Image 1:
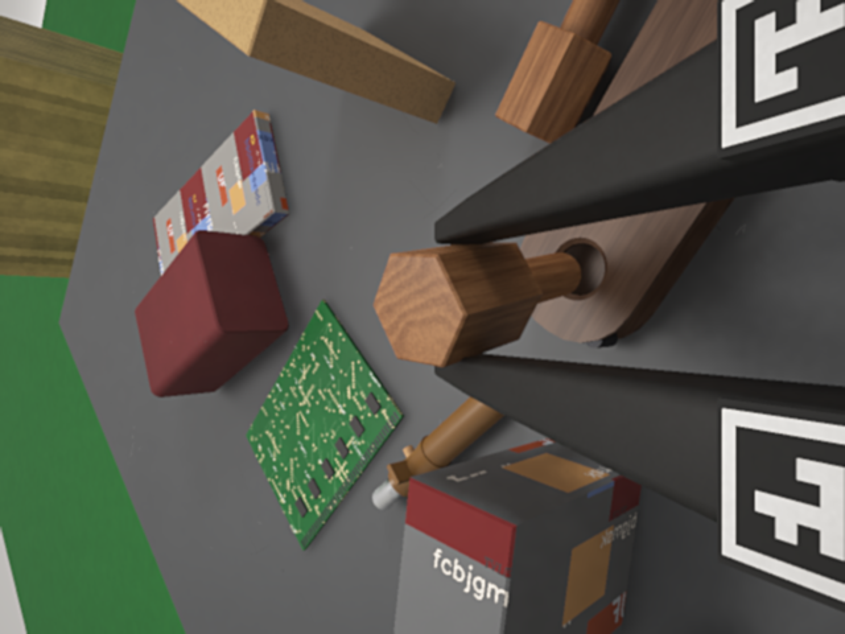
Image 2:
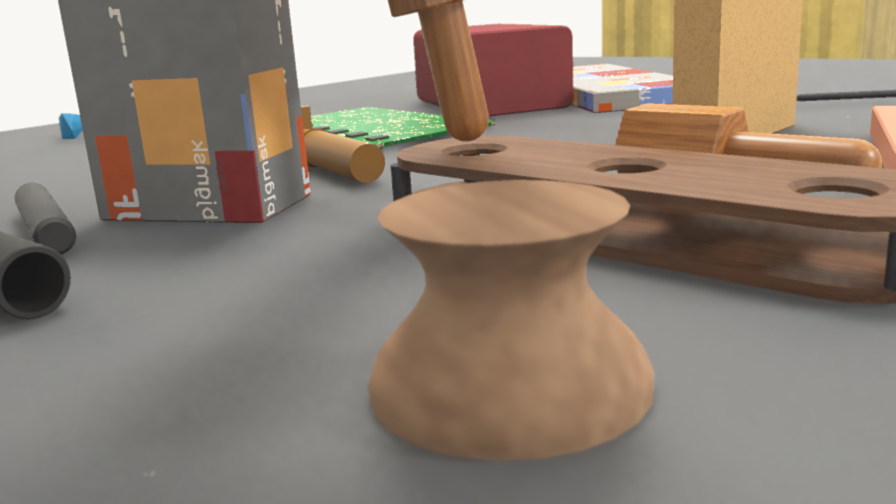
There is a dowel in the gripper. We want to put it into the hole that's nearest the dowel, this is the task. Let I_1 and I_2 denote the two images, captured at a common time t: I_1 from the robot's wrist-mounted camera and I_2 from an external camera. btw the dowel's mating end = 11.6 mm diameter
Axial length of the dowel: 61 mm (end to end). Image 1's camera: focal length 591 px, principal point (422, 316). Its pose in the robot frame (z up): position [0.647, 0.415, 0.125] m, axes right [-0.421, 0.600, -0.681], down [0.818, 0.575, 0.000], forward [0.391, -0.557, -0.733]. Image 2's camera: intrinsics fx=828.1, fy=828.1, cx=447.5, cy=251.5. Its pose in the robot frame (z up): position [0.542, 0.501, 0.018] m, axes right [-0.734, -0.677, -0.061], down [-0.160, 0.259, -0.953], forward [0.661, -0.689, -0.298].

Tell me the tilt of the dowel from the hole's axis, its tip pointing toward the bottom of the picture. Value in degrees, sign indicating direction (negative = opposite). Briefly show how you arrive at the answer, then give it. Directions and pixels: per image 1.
Tip at (569, 272)
50 mm back along its center line: (451, 301)
If it were straight, that would be at (449, 258)
The difference has a component of 41.9 px toward the bottom of the picture
At about 4.81 px/mm, that's 41.9 / 4.81 = 8.7 mm
Its tail end leans asin(8.7 / 50) = 10° that way, so its tip points toward the top of the picture
=> -10

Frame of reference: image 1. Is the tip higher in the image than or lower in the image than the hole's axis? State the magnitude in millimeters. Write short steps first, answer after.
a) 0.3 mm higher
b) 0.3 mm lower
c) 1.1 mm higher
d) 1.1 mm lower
Tip at (569, 272), hole at (577, 269)
Gap along the axis ≈ 2.1 mm
Pushed straight in, it lands at (572, 272)
Its miss has a component of 3.9 px toward the bottom of the picture
Scale that way ≈ 3.7 px/mm
Offset = 3.9 / 3.7 = 1.1 mm
=> d

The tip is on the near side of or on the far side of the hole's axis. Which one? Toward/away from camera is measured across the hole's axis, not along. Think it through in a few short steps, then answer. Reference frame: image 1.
Image 1: tip at (569, 272), hole at (577, 269)
Image 2: tip at (471, 140), hole at (474, 149)
Let g be the gap along the axis, d the offset away from image 1's camera, and s the offset downward in image 1
s ≈ 1.1 mm
In image 1 it looks 2.1 mm out along the axis: 0.48 g + 0.88 d - 0.01 s = 2.1
In image 2 it looks 2.3 mm out along the axis: 0.98 g + 0.17 d + 0.05 s = 2.3
Solving: g = 2.1 mm, d = 1.3 mm
=> far side
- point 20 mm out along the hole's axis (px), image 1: (537, 264)
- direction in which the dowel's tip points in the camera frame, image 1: [0.67, -0.18, 0.72]
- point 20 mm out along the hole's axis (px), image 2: (470, 69)
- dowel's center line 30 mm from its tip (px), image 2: (443, 22)
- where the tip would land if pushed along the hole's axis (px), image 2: (471, 148)
